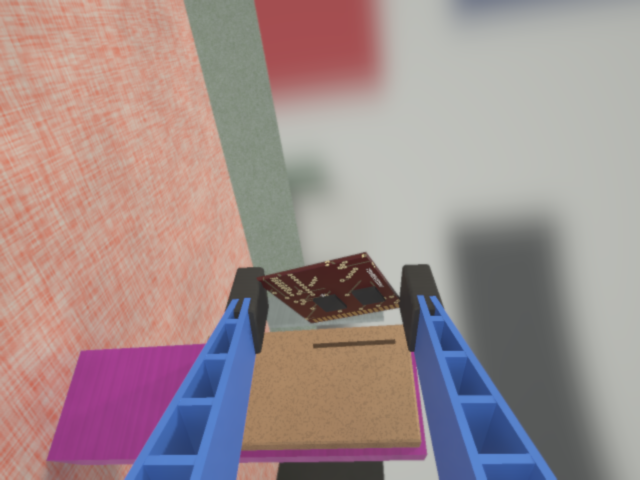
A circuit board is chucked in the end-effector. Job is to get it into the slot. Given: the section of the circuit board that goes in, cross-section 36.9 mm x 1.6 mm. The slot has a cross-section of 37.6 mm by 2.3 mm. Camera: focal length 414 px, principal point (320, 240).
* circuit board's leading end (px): (356, 313)
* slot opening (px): (353, 343)
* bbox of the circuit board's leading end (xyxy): [311, 303, 404, 323]
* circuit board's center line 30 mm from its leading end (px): (321, 280)
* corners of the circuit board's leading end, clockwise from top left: (311, 320), (404, 303), (404, 307), (311, 323)
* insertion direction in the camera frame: [0.16, 0.53, 0.83]
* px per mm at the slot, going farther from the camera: 2.2
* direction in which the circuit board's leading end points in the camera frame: [0.43, 0.49, 0.76]
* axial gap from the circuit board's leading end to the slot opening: 39.9 mm
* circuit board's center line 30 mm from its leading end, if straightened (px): (347, 277)
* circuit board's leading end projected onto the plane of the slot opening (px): (364, 347)

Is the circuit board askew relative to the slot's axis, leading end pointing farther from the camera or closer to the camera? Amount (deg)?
closer, 4°

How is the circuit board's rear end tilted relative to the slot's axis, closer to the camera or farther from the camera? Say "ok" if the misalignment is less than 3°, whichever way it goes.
farther

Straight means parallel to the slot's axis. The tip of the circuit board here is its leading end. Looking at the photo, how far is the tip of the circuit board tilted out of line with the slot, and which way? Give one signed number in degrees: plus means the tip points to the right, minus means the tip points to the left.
16°

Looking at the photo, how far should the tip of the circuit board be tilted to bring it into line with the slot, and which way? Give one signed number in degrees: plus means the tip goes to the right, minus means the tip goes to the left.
-16°

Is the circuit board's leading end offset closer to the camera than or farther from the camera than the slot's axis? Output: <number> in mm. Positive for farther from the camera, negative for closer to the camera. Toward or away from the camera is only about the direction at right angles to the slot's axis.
-2.8

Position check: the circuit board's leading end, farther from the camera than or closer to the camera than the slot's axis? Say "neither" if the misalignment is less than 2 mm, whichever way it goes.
closer
